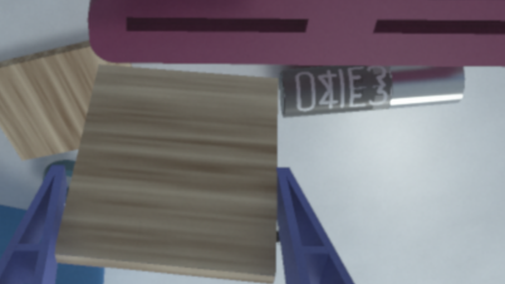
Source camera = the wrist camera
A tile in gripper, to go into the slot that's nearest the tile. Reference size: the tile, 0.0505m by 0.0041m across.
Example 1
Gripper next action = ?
Tilt the tile's back end 6.3° right and 3.3° closer to the camera, pivoting on its leading end. Shift the tile 9 mm right and 9 mm closer to the camera. Then slide it straight in.
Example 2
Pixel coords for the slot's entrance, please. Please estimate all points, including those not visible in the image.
(216, 25)
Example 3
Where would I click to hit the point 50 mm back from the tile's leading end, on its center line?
(169, 223)
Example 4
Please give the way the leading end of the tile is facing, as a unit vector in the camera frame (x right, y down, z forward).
[0.12, -0.81, 0.57]
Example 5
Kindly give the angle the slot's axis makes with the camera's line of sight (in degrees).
36.2°
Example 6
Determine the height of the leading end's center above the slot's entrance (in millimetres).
11 mm
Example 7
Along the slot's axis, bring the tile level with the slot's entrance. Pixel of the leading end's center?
(186, 51)
